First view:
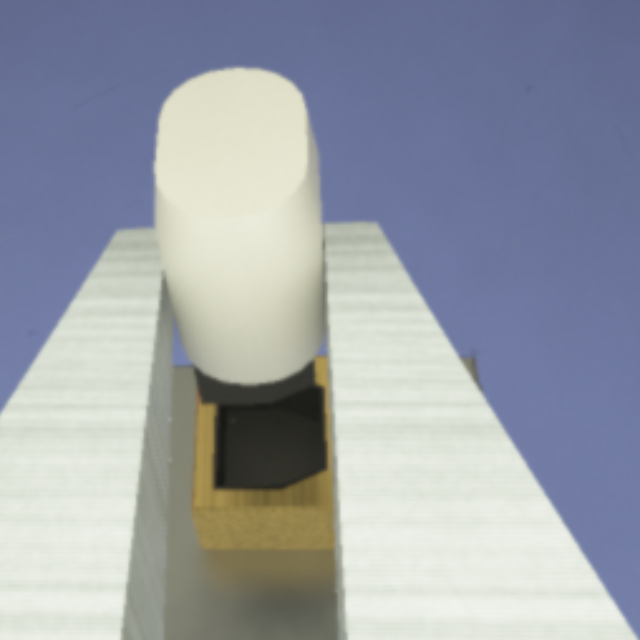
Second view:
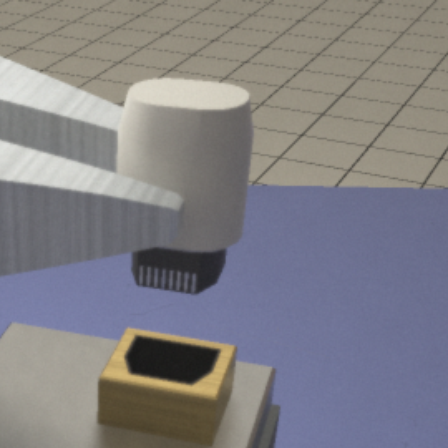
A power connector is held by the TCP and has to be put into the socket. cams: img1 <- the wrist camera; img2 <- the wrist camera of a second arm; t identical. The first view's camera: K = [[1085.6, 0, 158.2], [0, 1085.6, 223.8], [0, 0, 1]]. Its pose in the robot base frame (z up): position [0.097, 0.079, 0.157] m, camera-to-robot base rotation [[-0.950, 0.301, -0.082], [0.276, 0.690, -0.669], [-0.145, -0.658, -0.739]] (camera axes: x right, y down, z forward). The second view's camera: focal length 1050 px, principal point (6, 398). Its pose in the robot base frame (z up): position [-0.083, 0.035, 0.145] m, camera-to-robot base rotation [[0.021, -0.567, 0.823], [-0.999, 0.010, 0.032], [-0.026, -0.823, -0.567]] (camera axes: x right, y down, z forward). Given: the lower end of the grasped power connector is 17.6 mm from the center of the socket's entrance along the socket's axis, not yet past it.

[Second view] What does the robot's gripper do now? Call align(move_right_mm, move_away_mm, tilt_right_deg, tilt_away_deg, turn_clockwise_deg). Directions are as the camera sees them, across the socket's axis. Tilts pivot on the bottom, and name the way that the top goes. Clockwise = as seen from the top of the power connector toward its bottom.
align(0.1, 0.0, 0, 0, 0)
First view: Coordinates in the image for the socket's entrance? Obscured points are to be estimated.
(269, 428)
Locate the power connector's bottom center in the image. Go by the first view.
(258, 346)
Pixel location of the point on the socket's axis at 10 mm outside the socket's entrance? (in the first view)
(263, 383)
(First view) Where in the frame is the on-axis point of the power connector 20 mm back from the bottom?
(243, 227)
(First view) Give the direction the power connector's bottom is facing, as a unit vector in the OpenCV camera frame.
[0.14, 0.66, 0.74]
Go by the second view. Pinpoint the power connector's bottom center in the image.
(175, 274)
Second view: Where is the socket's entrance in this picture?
(169, 360)
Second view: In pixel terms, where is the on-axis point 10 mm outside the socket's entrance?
(172, 313)
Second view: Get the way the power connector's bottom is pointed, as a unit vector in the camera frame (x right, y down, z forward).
[0.03, 0.82, 0.57]
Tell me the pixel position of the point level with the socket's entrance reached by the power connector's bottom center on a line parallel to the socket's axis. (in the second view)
(168, 360)
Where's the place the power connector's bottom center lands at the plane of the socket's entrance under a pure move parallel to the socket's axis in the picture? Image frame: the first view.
(269, 429)
